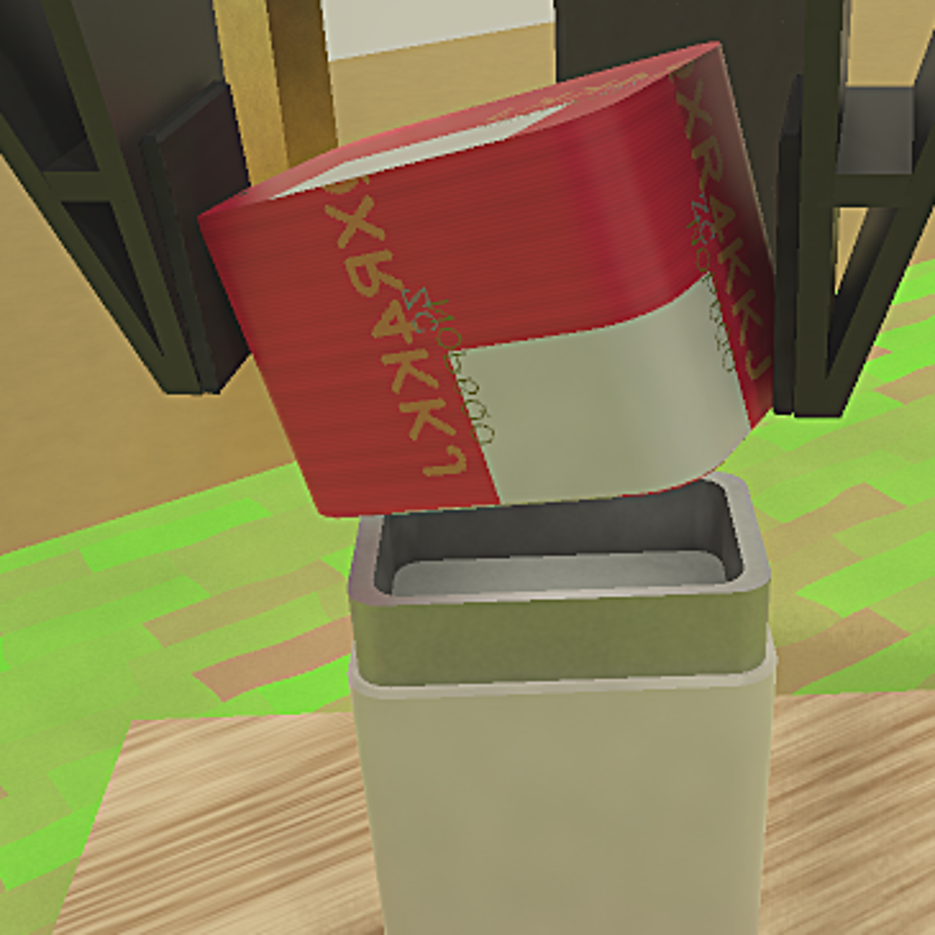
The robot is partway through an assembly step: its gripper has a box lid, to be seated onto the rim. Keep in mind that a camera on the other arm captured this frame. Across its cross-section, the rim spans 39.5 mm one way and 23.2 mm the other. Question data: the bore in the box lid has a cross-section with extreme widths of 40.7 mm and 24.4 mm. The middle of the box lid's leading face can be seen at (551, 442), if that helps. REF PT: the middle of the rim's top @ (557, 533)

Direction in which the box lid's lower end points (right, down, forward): [0.30, 0.86, 0.42]
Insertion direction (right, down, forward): [0.03, 0.83, 0.56]
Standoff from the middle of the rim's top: 9.9 mm

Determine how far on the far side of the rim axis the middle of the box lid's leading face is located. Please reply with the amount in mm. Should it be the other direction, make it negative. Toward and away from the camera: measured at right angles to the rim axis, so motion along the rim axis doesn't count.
+0.2

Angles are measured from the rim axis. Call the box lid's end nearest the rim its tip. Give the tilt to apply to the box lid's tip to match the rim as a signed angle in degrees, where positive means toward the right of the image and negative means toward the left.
-15°

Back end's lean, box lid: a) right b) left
b
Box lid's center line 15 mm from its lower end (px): (501, 290)
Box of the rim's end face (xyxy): [342, 470, 776, 607]
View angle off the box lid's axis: 72°

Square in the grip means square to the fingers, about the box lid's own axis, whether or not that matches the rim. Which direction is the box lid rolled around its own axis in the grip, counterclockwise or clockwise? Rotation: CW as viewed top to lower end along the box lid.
Clockwise
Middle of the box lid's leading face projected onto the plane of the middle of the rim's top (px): (555, 533)

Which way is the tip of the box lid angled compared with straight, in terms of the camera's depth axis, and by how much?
Toward the camera, 8°

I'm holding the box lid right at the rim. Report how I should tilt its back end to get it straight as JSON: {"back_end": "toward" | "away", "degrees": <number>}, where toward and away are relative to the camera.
{"back_end": "toward", "degrees": 8}

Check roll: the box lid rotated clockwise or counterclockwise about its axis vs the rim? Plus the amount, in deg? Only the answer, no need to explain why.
Clockwise, 29°

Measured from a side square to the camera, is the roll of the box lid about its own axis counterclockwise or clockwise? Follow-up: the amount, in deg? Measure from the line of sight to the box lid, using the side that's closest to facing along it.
Clockwise, 36°
